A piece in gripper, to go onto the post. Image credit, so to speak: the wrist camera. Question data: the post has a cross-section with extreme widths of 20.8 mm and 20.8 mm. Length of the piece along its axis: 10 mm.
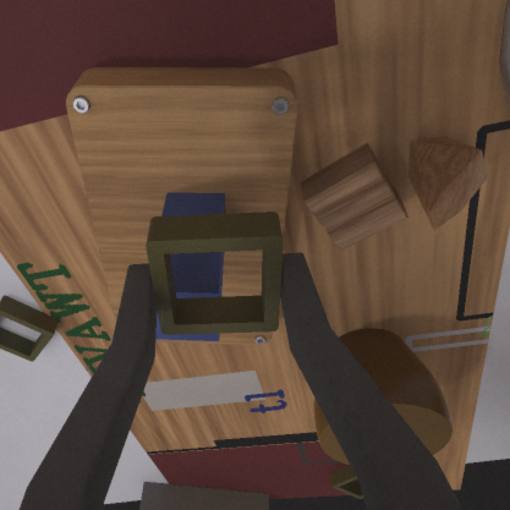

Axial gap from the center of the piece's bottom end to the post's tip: 0.44 cm
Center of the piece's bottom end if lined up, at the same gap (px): (182, 328)
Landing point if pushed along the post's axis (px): (217, 252)
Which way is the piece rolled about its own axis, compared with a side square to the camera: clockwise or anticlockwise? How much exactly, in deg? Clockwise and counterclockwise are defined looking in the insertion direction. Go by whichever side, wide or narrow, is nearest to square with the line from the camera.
Anticlockwise, 2°
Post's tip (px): (183, 317)
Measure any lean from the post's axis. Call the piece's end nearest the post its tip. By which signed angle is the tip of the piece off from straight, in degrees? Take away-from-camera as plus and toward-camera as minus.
+3°
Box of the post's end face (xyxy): [144, 291, 219, 341]
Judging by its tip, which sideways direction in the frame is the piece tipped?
Left
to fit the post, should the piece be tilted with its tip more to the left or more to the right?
right
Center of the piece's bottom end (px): (216, 263)
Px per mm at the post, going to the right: 3.4
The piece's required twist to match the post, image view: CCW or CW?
CW
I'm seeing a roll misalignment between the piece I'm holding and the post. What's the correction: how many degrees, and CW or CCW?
2° CW
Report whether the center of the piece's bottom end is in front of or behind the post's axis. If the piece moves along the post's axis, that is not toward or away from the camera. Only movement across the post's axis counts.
In front
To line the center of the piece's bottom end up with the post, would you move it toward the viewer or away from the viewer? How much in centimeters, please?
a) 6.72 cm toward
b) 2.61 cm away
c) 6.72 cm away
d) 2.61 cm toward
b
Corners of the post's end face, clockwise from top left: (144, 291), (218, 293), (219, 341), (152, 339)
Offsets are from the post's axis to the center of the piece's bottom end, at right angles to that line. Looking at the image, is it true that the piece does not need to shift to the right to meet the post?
Yes
